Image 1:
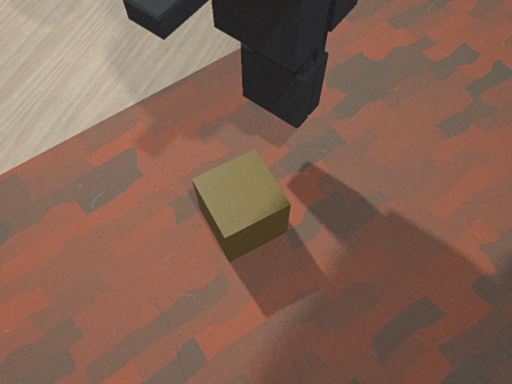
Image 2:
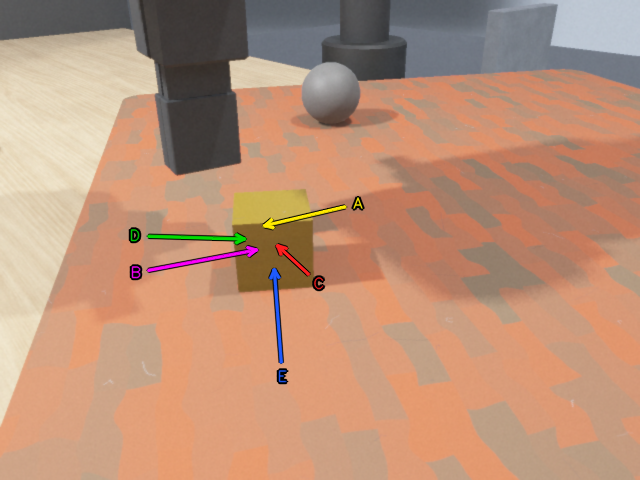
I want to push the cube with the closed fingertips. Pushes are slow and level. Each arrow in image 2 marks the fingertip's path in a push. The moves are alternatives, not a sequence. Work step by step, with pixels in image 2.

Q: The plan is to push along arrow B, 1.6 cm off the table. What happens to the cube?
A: Center of mass: (273, 239)
Path: (148, 270) to (256, 249)
Looking along the push, its line passes 0.9 cm right of the center of mass.
Pushing on the right turns it counterclockwise.
Answer: It slides, and turns counterclockwise by about 35° (seen from above).

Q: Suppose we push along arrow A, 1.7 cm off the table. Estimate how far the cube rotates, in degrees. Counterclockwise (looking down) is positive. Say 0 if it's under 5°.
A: Center of mass: (273, 239)
Path: (344, 206) to (264, 225)
Looking along the push, its line passes 0.6 cm right of the center of mass.
Pushing on the right turns it counterclockwise.
Answer: 48
